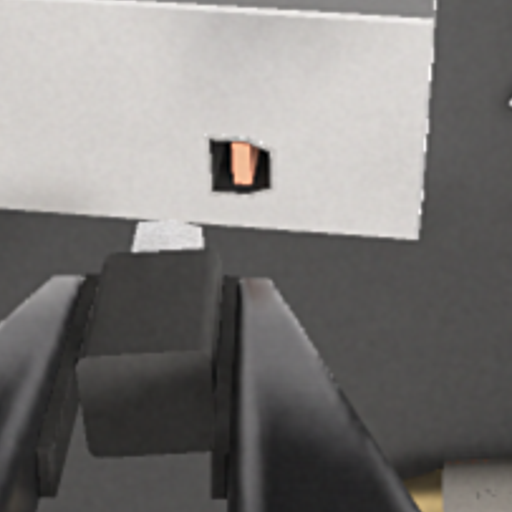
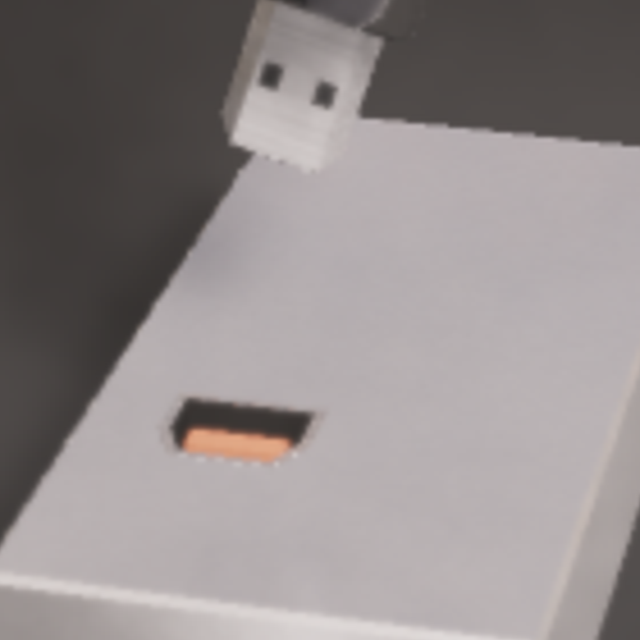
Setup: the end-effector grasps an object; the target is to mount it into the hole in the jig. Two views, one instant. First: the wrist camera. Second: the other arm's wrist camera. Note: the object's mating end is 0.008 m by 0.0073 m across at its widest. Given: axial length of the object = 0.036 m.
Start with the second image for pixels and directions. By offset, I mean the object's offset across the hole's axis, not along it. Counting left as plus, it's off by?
-2.3 mm

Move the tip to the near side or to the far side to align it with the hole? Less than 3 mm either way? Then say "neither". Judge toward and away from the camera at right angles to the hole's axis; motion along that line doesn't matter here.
Near side

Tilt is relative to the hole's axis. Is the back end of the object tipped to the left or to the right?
right

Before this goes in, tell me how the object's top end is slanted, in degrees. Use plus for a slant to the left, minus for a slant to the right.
-14°

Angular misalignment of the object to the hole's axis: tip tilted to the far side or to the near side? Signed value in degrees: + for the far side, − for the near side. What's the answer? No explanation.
+12

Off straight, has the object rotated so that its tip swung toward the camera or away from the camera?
Away from the camera
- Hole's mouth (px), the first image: (240, 167)
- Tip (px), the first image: (172, 250)
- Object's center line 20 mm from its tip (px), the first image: (160, 327)
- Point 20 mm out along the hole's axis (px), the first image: (214, 269)
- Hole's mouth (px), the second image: (237, 430)
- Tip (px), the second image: (282, 132)
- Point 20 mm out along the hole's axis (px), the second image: (245, 136)
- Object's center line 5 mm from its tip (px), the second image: (305, 66)
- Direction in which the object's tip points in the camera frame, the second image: [-0.26, 0.73, 0.63]
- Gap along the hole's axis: 18.5 mm
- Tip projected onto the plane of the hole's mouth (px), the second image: (273, 400)
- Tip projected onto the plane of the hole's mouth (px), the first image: (200, 157)

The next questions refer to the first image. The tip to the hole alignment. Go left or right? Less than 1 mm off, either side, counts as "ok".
Right

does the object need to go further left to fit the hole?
no
